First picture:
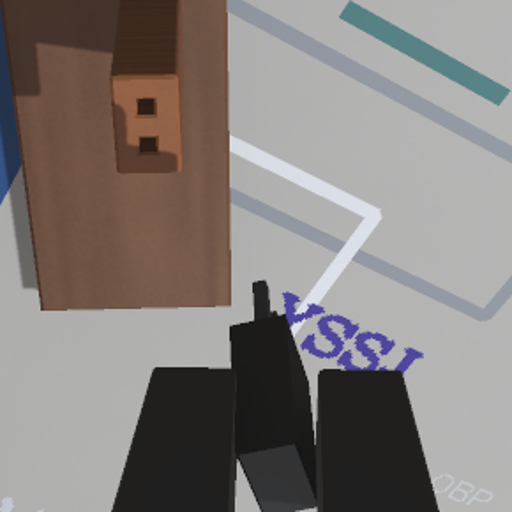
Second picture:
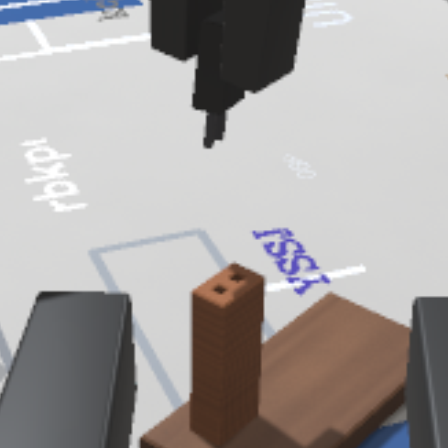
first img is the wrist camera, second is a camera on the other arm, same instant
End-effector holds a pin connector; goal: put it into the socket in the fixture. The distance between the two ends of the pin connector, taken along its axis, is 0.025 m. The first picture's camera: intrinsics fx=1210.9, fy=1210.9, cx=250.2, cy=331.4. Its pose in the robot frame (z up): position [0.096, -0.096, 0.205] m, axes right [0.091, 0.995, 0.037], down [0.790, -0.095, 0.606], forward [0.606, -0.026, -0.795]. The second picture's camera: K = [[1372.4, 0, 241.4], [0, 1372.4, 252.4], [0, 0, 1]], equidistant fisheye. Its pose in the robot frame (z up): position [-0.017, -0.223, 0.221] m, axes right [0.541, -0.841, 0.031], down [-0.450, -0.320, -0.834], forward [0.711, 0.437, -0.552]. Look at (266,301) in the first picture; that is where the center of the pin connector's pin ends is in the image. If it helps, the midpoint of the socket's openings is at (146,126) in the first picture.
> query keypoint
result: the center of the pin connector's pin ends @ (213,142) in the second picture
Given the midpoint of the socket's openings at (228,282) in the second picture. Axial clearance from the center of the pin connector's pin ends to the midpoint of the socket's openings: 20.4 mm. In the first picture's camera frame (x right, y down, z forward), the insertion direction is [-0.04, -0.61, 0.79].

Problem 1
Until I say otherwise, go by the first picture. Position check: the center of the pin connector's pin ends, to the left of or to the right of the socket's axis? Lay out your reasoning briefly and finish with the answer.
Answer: Tip at (266,301), socket at (146,126)
Gap along the axis ≈ 20.4 mm
Pushed straight in, it lands at (258,206)
Its miss has a component of 110.8 px to the right
Scale that way ≈ 8.14 px/mm
Offset = 110.8 / 8.14 = 13.6 mm
So: Right
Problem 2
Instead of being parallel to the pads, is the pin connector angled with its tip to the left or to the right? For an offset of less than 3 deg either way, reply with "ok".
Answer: Left
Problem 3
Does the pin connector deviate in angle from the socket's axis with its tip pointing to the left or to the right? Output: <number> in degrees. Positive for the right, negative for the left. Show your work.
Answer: Tip at (266,301)
20 mm back along its center line: (276,439)
If it were straight, that would be at (275,419)
The difference has a component of 1.7 px to the right
At about 9.96 px/mm, that's 1.7 / 9.96 = 0.2 mm
Its tail end leans asin(0.2 / 20) = 1° that way, so its tip points to the left
So: -1
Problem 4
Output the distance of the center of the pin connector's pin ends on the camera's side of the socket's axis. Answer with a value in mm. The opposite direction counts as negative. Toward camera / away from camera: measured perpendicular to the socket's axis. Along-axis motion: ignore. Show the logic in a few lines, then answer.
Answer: The first picture: tip at (266,301), socket at (146,126)
The second picture: tip at (213,142), socket at (228,282)
Let g be the gap along the axis, d the offset away from the first picture's camera, and s the offset to the right in the first picture
s ≈ 13.6 mm
In the first picture it looks 18.2 mm out along the axis: 0.47 g + 0.88 d - 0.09 s = 18.2
In the second picture it looks 26.6 mm out along the axis: 0.82 g + 0.45 d + 0.35 s = 26.6
Solving: g = 20.5 mm, d = 11.1 mm
So: -11.1
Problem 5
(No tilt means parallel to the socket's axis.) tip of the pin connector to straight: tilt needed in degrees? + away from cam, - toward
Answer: +9°
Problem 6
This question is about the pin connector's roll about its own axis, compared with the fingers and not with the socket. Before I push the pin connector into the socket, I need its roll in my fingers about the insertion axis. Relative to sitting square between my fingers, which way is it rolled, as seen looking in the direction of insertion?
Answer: Counterclockwise
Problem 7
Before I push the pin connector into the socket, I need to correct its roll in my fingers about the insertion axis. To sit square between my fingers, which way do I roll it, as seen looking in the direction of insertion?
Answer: Clockwise
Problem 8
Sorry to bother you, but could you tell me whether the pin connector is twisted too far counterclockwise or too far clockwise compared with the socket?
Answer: Counterclockwise
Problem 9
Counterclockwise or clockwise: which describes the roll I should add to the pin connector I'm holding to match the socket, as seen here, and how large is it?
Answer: Clockwise, 15°.
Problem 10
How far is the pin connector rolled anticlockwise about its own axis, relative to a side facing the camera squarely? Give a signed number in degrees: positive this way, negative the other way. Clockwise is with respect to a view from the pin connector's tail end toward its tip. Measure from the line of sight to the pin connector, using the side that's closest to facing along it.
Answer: +11
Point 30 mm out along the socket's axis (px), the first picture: (137,267)
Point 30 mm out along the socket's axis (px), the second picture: (233,143)
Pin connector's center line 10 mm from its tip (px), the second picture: (219,93)
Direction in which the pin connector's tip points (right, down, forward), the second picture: [-0.12, 0.89, 0.44]
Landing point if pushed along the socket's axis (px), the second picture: (211,232)
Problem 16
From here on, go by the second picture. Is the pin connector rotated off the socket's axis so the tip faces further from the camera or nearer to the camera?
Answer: Nearer
